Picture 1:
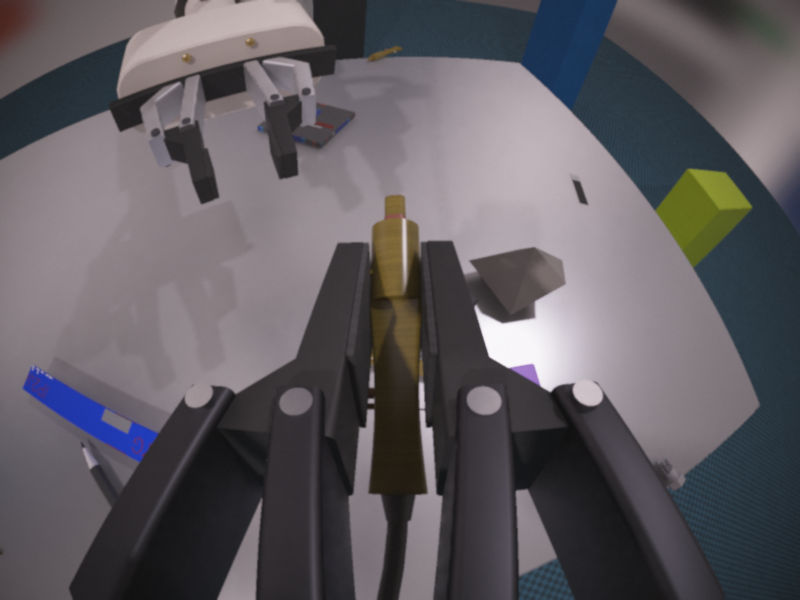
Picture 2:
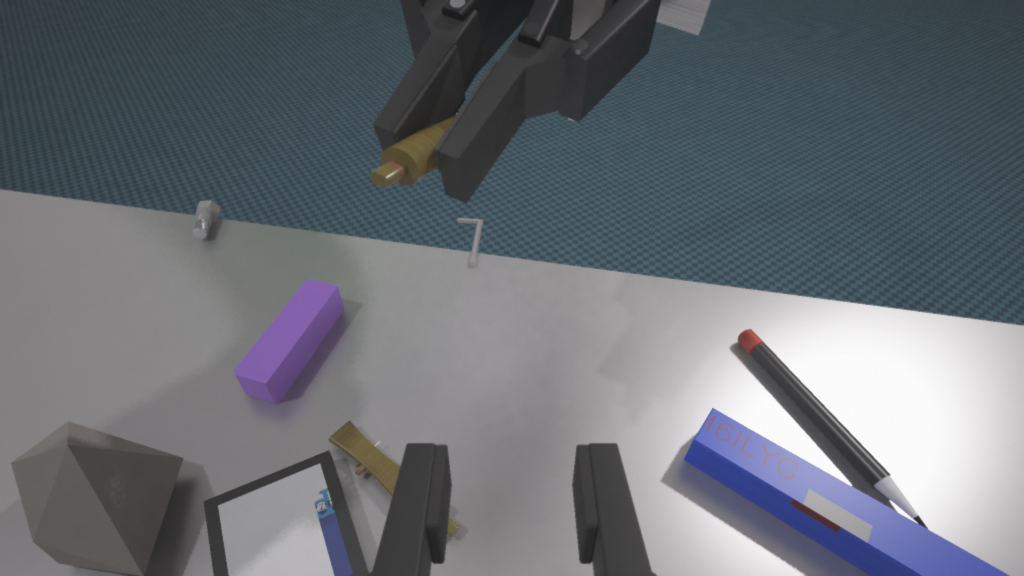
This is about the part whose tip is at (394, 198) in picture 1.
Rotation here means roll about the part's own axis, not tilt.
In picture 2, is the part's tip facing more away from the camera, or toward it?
Toward
